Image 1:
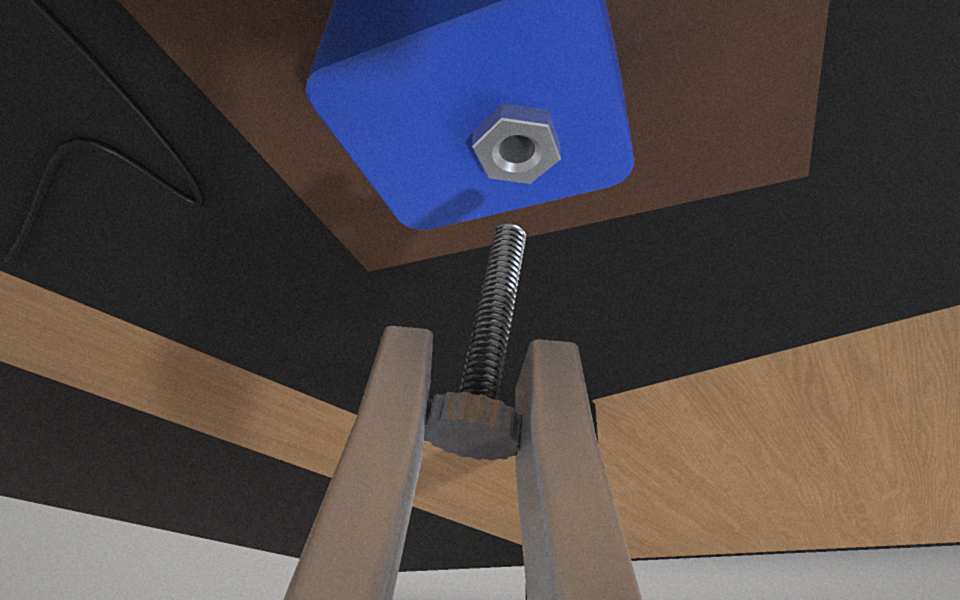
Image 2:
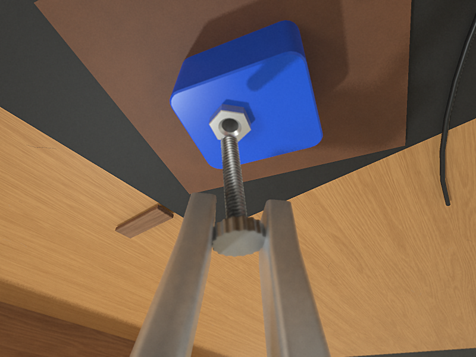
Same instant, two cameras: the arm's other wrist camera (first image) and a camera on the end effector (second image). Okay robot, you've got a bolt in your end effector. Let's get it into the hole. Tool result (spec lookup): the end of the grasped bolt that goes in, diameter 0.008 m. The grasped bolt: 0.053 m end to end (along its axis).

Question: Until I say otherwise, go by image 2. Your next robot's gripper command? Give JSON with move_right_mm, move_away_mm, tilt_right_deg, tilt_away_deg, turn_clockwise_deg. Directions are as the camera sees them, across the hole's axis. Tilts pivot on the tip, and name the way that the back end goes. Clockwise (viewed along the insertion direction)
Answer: {"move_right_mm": -0.2, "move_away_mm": 7.7, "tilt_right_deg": -8, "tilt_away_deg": -1, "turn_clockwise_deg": 0}
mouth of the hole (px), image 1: (516, 154)
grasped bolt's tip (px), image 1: (510, 233)
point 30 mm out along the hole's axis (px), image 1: (515, 249)
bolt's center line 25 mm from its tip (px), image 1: (493, 319)
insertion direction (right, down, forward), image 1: [0.05, -0.84, 0.54]
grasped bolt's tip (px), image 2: (229, 140)
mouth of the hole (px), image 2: (229, 127)
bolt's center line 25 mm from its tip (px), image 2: (233, 182)
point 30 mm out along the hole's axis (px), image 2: (225, 168)
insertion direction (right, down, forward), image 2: [0.05, -0.75, 0.66]
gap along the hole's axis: 1.92 cm
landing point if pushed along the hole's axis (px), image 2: (231, 115)
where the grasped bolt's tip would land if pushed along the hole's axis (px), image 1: (511, 176)
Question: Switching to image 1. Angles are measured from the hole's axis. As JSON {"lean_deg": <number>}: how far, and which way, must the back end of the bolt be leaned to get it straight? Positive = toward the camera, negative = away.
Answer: {"lean_deg": -2}
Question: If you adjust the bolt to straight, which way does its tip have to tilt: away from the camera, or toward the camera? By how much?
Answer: Toward the camera, 2 degrees
